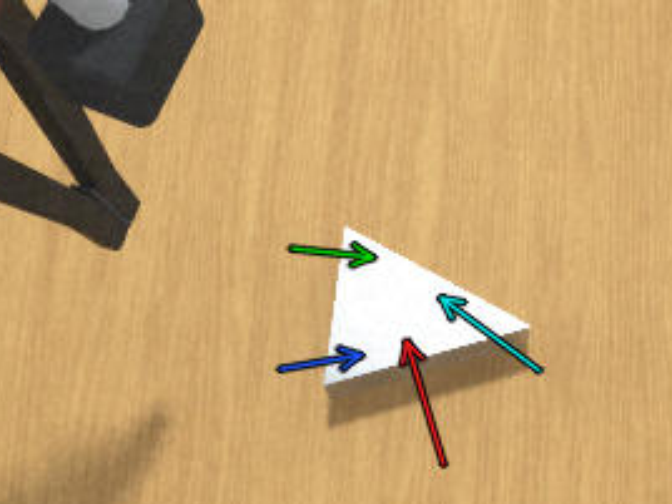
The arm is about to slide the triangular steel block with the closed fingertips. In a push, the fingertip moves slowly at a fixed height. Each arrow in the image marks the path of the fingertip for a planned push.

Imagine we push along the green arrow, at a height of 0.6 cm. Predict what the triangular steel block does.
It slides, and turns clockwise by about 15° (seen from above).
